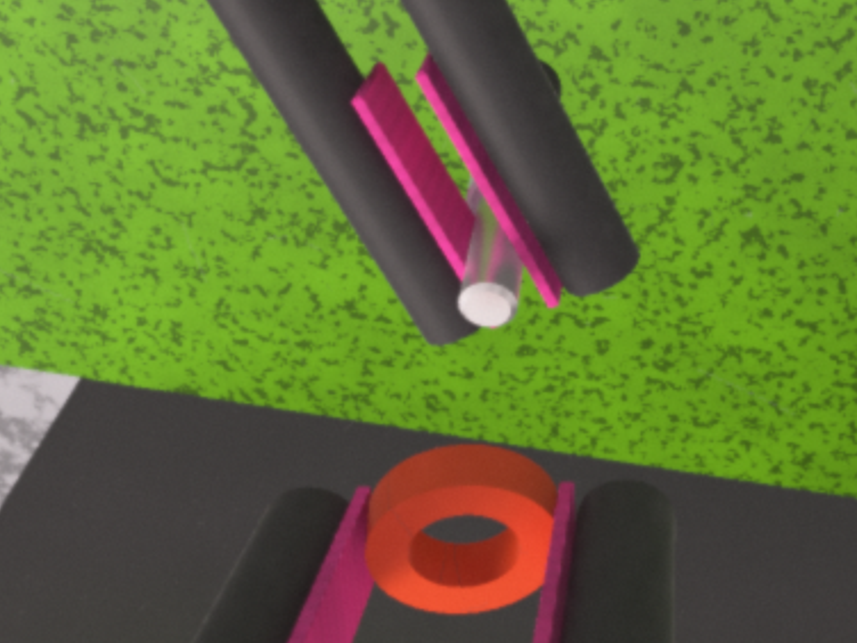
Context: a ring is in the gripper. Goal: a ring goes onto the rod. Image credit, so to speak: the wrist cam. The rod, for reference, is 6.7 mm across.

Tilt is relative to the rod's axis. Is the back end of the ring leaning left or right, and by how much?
Right, 6°

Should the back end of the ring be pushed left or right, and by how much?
Left, 6°

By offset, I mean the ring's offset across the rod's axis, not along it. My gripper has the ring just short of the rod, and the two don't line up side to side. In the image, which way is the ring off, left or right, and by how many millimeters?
Right, 1 mm

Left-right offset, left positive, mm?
-1 mm

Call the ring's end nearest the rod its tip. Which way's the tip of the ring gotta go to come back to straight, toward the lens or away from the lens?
Toward

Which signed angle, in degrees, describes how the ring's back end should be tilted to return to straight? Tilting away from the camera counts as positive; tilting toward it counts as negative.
+2°

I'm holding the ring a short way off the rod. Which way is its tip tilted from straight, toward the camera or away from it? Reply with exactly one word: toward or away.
away

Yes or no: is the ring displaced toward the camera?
No

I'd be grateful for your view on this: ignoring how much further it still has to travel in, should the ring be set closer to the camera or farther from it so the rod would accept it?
closer

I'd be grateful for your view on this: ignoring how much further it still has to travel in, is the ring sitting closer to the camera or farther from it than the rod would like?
farther
